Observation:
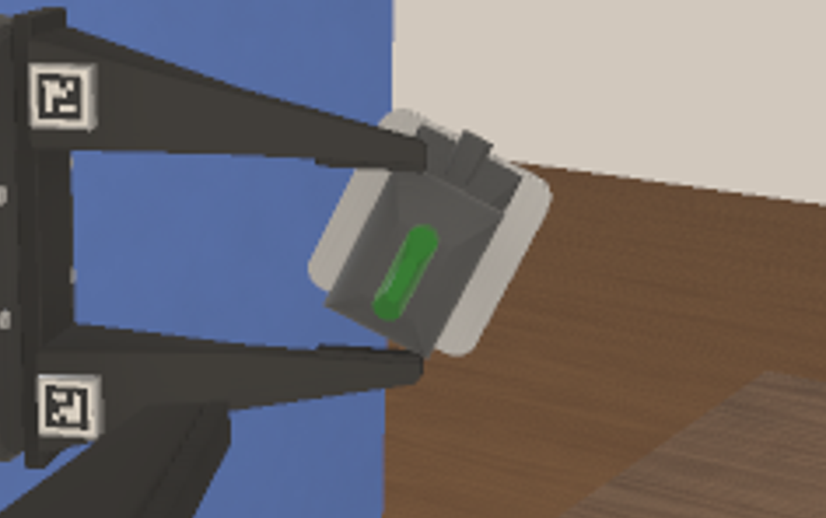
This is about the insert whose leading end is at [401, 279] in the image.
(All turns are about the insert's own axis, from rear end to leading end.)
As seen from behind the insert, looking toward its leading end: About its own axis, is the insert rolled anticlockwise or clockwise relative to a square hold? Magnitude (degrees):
Anticlockwise, 25°
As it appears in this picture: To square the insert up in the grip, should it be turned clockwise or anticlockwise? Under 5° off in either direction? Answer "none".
Anticlockwise
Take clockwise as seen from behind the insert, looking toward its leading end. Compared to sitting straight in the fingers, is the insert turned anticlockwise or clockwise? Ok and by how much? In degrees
Anticlockwise, 25°
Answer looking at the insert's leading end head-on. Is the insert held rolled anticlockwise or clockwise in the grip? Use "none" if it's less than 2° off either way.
Clockwise
